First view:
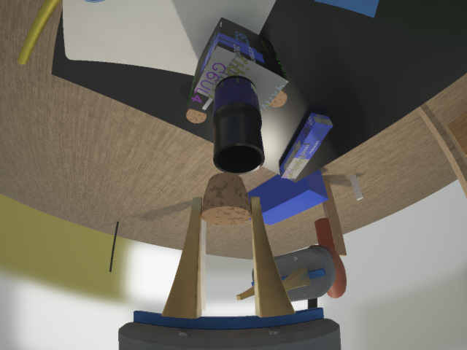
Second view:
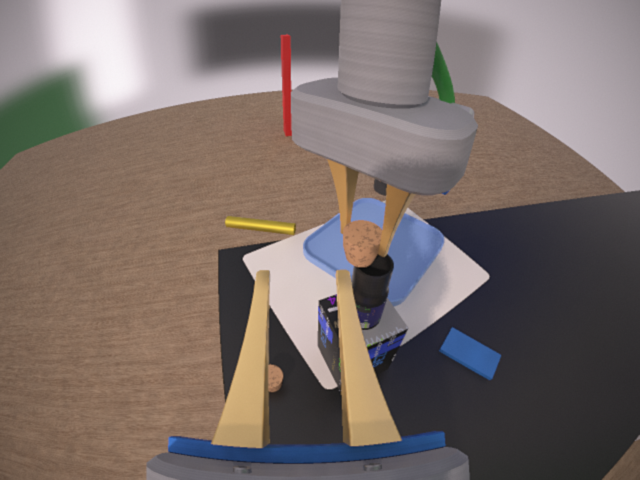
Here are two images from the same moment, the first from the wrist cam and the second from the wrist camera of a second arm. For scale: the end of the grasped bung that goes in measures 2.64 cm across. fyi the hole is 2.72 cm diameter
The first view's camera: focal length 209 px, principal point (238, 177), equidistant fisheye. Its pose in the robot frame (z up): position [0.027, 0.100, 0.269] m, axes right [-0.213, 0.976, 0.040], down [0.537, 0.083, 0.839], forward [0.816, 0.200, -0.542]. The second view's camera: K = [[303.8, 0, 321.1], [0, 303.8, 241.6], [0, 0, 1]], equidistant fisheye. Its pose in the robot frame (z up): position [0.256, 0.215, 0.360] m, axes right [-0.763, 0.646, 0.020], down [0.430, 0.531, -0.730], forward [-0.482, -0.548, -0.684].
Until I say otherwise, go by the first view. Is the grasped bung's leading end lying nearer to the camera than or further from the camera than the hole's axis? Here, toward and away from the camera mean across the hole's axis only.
further
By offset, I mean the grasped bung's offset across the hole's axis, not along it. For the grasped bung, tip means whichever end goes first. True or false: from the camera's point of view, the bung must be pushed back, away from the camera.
False
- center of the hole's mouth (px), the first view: (239, 160)
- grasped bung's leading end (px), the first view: (225, 182)
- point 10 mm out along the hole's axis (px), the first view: (239, 174)
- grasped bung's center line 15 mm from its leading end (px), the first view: (226, 204)
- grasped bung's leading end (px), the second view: (359, 256)
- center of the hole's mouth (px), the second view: (374, 263)
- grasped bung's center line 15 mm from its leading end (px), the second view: (362, 241)
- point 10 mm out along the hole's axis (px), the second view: (376, 253)
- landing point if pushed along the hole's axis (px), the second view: (358, 264)
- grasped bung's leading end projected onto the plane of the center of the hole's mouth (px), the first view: (225, 169)
